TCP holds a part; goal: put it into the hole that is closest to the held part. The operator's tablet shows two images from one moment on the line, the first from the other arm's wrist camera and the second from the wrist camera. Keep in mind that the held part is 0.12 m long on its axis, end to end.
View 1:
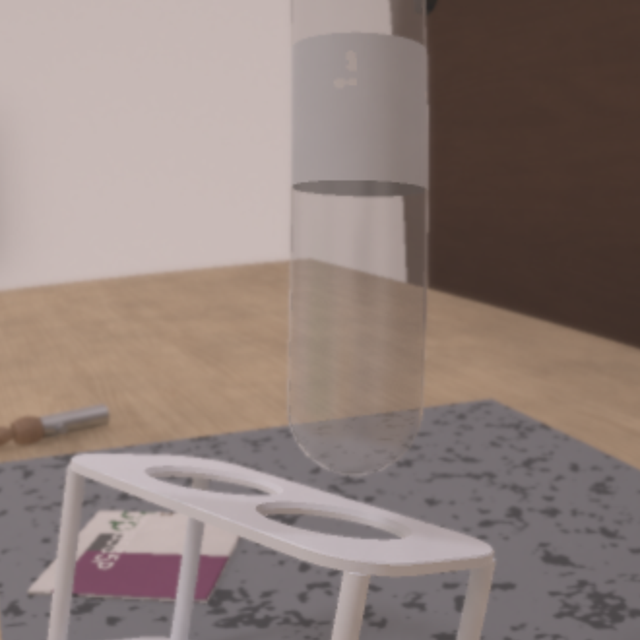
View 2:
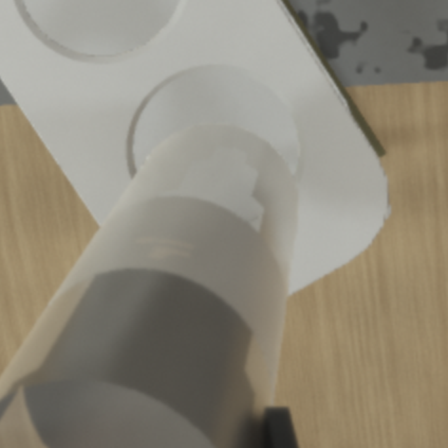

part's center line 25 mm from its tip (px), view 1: (356, 355)
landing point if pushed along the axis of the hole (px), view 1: (344, 523)
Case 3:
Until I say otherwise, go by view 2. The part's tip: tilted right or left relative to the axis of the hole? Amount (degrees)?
7° right
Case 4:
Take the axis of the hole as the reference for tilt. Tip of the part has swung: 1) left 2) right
2
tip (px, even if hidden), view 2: (223, 183)
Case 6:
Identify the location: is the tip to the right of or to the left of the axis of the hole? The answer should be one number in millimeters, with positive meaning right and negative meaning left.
1.4
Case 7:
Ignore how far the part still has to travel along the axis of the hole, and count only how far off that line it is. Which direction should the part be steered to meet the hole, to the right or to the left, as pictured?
It should be steered to the left.
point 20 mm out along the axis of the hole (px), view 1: (348, 428)
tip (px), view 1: (352, 473)
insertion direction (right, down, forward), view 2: [0.11, -0.19, 0.98]
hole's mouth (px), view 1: (334, 519)
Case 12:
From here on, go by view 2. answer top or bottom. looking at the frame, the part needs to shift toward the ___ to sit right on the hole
top
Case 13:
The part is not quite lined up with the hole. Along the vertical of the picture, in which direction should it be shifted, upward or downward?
Upward
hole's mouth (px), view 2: (215, 151)
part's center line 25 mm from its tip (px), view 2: (208, 222)
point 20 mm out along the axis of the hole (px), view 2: (216, 178)
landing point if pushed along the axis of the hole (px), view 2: (222, 168)
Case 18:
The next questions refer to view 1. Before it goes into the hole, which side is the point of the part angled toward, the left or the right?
It's angled toward the right.
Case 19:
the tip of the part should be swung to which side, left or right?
left
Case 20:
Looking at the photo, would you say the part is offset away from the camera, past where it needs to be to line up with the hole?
No
